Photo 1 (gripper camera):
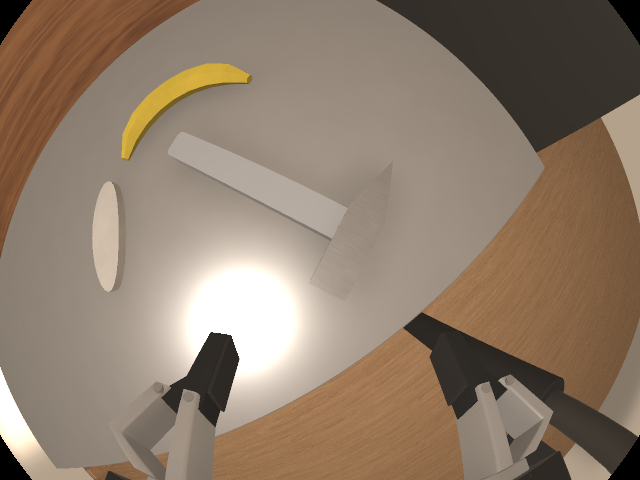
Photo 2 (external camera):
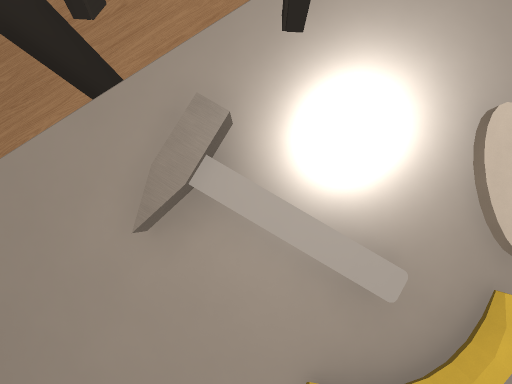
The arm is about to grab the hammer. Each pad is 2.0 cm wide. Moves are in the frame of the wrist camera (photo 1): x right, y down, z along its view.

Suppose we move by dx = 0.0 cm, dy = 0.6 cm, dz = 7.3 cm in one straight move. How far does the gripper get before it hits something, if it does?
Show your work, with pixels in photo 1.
Path of the gripper's tip: (338, 352) to (331, 317)
Height above the table: 9.9 cm to 2.5 cm
Nothing is in the way.
Answer: All the way
